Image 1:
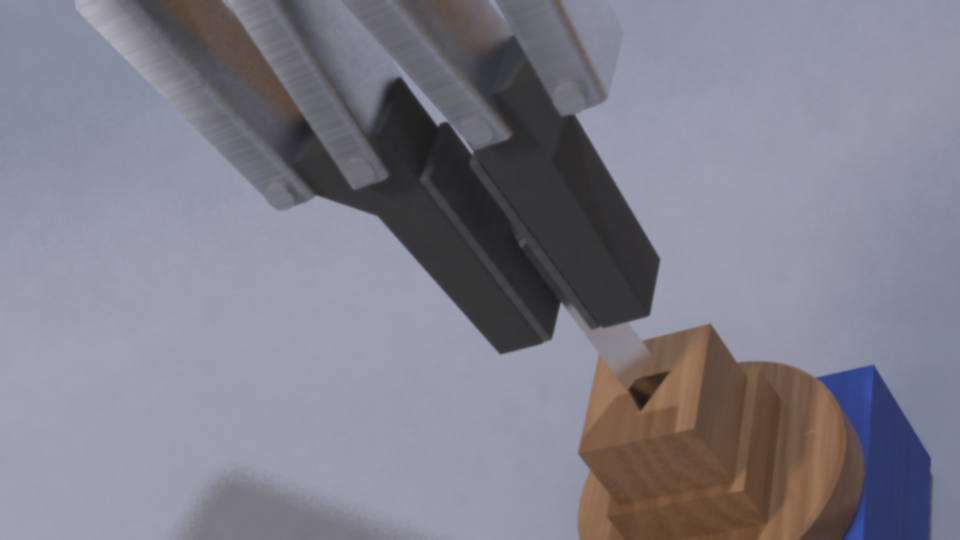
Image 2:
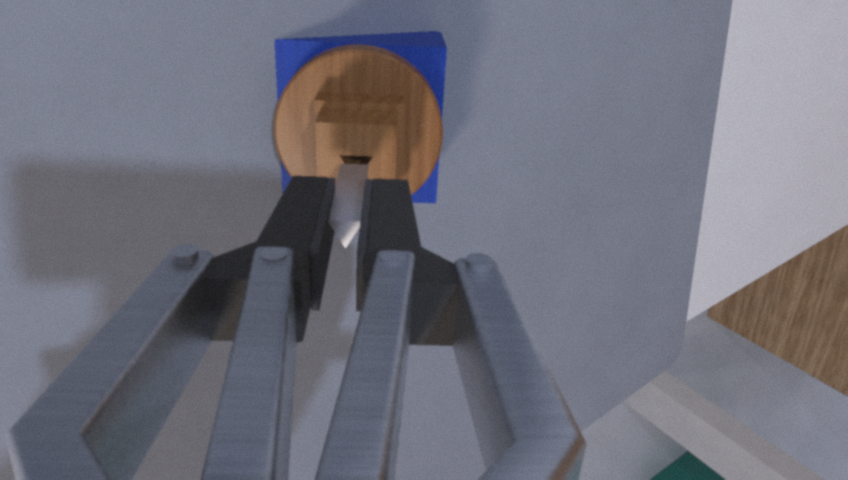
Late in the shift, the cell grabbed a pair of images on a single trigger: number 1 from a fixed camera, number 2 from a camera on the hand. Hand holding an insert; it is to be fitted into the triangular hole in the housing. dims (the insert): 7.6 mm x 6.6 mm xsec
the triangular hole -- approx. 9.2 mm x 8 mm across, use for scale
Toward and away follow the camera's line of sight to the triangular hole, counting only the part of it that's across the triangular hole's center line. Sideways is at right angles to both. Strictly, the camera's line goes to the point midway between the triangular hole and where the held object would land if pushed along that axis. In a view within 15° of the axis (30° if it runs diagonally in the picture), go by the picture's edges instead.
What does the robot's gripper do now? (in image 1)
It's lined up and straight, so guide it straight in.
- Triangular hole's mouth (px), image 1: (644, 388)
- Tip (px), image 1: (630, 371)
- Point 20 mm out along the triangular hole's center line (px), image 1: (587, 309)
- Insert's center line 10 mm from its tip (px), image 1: (602, 332)
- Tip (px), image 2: (354, 171)
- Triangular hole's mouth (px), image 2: (356, 165)
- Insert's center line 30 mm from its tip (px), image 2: (346, 220)
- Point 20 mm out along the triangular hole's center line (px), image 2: (351, 194)
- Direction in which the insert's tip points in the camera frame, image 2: [-0.04, -0.45, 0.89]
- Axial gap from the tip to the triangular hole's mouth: 5 mm
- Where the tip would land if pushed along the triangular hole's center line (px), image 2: (355, 165)
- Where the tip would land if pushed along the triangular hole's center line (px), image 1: (643, 389)
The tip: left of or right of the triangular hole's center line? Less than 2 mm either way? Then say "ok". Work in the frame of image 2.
ok
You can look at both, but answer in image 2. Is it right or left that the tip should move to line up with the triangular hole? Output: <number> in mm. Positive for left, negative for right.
0
